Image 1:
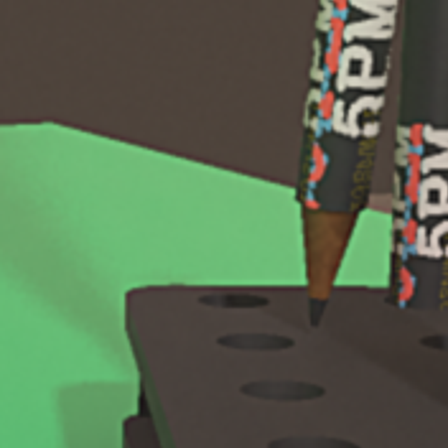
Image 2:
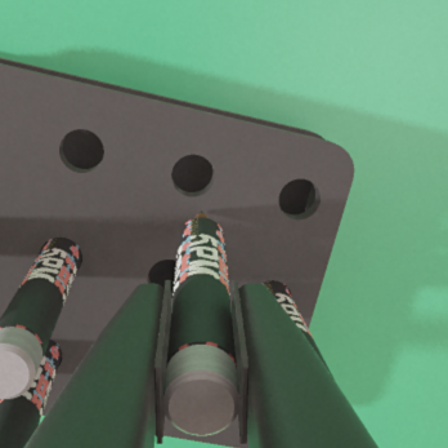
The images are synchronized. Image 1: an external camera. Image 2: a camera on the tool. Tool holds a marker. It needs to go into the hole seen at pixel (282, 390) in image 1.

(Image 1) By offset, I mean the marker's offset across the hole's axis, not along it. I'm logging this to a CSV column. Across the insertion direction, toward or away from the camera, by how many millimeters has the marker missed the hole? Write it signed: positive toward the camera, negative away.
-42
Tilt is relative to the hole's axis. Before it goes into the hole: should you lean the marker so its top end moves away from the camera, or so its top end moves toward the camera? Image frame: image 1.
away
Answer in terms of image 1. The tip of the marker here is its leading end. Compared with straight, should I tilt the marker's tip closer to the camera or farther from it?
Closer to the camera.
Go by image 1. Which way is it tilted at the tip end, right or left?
left
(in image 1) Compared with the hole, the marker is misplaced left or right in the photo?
Right
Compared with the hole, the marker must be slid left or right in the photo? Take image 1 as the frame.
Left
